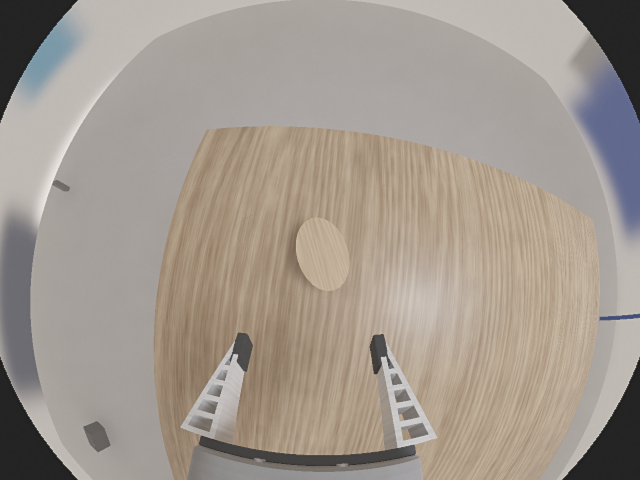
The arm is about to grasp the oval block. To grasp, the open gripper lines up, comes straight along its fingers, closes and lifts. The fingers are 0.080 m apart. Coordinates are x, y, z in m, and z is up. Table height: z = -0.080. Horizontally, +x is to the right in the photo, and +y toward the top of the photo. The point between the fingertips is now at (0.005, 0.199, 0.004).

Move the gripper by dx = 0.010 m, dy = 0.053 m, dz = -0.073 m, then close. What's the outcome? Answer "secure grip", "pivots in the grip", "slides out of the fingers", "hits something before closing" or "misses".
secure grip

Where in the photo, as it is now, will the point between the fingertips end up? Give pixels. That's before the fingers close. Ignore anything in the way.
(325, 272)

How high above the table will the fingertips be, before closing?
0.011 m

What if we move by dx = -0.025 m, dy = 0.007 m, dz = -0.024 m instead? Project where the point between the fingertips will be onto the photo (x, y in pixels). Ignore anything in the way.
(279, 325)

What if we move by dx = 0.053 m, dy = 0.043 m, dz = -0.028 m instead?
(379, 278)
